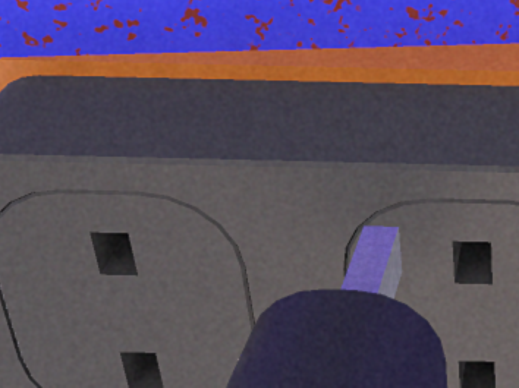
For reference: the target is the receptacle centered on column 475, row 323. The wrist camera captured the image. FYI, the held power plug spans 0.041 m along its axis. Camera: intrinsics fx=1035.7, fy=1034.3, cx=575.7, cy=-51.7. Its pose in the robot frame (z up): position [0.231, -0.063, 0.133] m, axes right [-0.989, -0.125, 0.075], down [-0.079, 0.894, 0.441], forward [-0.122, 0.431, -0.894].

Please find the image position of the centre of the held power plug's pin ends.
(390, 320)
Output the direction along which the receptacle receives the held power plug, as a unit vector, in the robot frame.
[-0.09, -0.01, -1.00]
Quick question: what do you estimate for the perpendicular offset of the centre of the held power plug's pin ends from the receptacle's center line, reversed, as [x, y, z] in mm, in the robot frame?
[-9.8, 14.3, 0.8]
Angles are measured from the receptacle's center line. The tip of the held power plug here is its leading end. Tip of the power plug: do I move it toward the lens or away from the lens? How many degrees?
Toward the lens, 3°
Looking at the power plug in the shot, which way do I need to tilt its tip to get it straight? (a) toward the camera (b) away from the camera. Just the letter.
a
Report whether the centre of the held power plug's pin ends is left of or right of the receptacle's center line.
Left
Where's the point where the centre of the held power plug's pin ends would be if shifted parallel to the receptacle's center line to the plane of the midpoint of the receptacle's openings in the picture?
(410, 236)
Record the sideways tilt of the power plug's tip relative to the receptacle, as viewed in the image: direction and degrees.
Right, 2°
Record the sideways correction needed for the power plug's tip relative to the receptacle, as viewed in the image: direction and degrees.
Left, 2°
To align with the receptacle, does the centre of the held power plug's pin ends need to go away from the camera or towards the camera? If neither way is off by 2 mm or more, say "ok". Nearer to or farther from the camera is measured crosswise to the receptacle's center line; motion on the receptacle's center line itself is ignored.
Away
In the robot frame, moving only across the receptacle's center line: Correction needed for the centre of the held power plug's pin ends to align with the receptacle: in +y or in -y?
+y
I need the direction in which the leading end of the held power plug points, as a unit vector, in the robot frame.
[-0.13, 0.04, -0.99]
